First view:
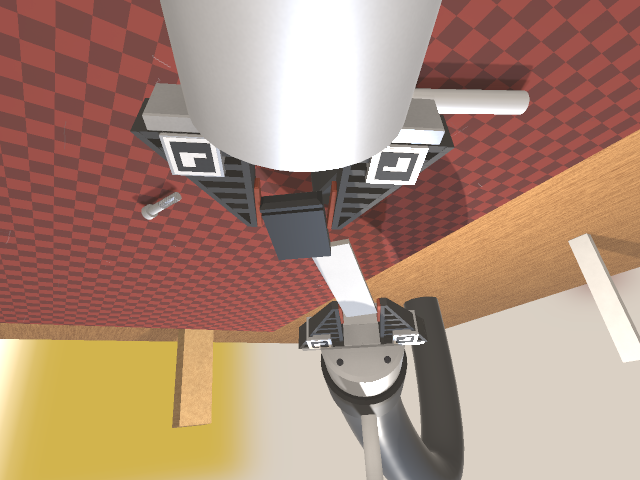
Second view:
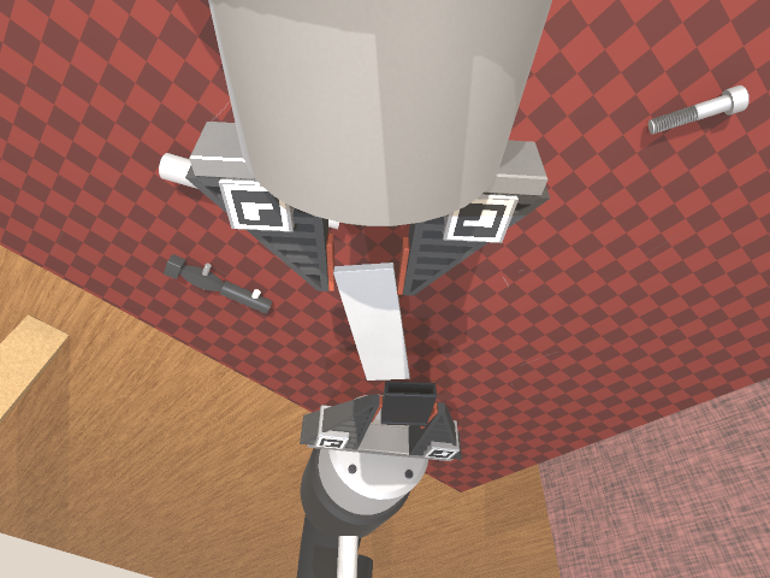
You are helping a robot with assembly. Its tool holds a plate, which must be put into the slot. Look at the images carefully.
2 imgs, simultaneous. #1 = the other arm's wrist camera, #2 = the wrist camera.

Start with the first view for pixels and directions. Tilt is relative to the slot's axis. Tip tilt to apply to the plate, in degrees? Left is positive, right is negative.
-9.7°

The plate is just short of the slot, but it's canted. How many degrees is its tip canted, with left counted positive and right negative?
+9.7°

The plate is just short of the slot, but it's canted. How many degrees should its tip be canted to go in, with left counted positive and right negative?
-9.7°

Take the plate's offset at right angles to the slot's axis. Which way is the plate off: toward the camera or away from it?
Away from the camera, 3 mm.

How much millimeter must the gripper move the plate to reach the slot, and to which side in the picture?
11 mm to the left

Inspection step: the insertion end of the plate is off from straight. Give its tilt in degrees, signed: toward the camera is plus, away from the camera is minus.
-2.1°
